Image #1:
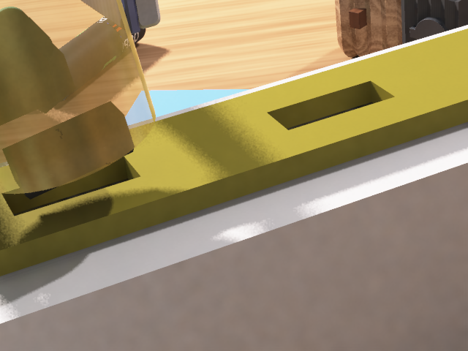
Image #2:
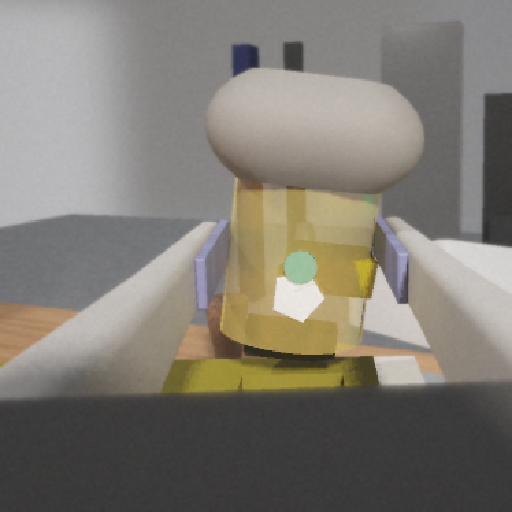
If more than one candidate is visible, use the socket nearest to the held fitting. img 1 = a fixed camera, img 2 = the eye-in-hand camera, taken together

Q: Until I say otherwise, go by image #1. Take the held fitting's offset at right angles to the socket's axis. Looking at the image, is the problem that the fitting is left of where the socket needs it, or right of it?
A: It's right of it.

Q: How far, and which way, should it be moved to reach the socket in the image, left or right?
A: 2.0 mm left

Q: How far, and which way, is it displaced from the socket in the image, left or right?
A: 2.0 mm right

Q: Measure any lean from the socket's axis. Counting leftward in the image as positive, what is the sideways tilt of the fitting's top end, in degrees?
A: 7°

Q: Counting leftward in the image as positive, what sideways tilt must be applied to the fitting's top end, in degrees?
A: -7°

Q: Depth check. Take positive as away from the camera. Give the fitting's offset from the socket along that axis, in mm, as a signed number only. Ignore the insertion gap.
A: -4.7

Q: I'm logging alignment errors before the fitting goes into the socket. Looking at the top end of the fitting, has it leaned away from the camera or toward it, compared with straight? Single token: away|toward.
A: toward

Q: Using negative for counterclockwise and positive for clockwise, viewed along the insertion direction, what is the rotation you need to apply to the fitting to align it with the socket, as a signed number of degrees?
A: +2°
